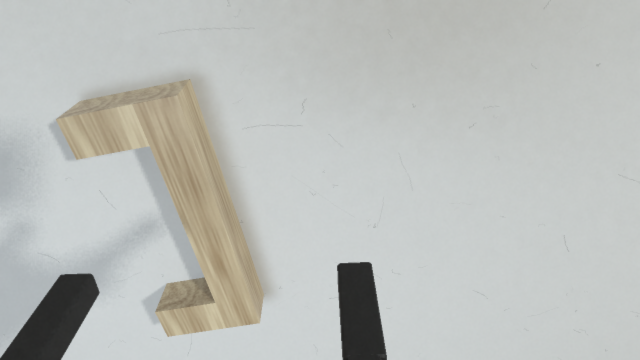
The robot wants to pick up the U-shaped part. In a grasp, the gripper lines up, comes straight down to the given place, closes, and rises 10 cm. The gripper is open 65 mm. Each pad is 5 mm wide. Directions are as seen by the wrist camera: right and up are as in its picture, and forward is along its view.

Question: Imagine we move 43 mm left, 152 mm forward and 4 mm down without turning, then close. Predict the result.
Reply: It's held firmly, and lifts cleanly.
